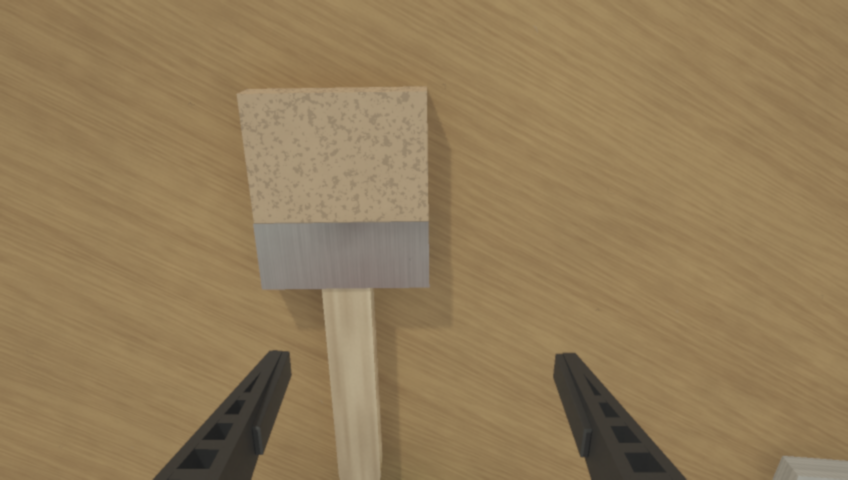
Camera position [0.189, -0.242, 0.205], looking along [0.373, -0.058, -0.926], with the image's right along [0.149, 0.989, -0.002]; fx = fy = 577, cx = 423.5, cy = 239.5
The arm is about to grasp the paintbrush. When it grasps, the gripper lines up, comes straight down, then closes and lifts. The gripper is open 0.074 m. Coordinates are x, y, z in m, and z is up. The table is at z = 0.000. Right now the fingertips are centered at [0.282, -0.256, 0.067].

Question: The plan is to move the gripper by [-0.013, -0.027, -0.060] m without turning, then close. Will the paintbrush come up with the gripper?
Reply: Yes.

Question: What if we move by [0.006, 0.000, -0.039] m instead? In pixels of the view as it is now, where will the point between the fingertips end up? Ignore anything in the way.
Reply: [426, 313]

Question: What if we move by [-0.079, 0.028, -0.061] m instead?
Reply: [473, 43]

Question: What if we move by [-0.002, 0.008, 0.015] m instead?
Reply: [452, 389]

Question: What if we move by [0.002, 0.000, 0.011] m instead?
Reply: [423, 393]
